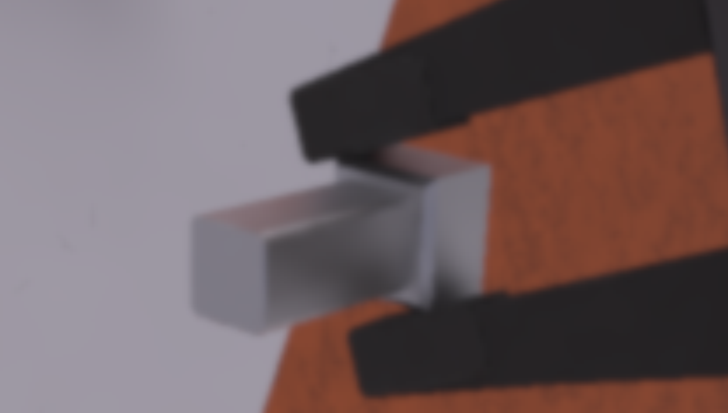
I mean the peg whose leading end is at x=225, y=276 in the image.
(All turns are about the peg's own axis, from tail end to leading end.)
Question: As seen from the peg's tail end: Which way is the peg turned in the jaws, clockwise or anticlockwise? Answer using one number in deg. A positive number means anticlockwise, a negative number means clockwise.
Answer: 21
